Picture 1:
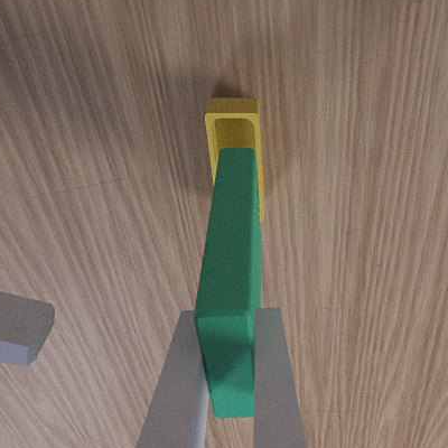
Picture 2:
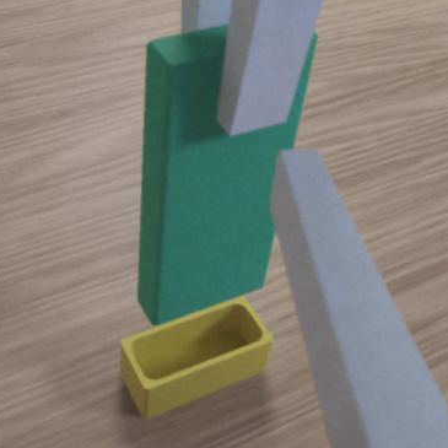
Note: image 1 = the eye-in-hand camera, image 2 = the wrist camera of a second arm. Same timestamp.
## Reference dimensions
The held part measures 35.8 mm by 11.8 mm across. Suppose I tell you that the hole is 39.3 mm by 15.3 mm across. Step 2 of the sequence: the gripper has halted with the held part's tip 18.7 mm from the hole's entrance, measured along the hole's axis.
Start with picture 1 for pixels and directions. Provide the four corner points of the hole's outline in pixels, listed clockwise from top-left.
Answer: (209, 118), (253, 117), (260, 218), (222, 218)
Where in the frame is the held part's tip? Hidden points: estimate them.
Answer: (241, 197)
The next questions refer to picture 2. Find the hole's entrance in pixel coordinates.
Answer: (197, 340)
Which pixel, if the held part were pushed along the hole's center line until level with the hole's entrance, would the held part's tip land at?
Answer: (196, 333)
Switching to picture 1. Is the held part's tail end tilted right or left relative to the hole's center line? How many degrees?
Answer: 0.0°
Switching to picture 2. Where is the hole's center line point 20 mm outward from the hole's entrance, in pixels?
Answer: (203, 297)
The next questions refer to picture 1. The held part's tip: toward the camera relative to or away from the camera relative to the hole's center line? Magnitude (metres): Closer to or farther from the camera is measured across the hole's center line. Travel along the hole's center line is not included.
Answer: 0.0003 m away
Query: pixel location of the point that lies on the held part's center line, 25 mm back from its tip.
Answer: (239, 236)
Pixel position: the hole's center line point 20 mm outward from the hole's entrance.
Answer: (234, 197)
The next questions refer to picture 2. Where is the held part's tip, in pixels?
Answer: (201, 293)
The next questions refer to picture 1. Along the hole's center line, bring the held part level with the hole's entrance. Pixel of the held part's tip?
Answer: (243, 173)
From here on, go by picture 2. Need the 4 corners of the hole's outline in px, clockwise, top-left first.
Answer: (126, 342), (241, 300), (267, 337), (148, 383)
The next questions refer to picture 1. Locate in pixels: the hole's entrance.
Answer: (236, 172)
